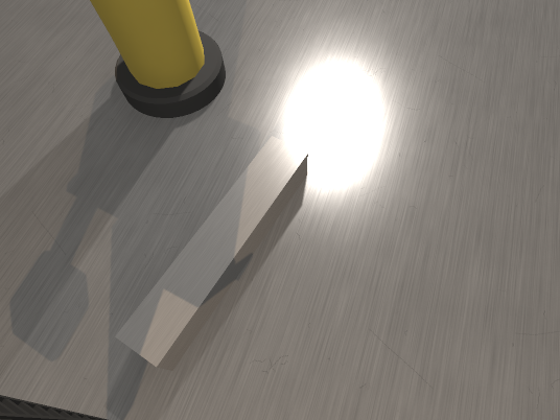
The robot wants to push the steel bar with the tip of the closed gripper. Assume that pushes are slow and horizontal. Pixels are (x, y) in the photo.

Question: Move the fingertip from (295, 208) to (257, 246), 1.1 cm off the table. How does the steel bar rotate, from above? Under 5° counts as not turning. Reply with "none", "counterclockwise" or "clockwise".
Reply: none
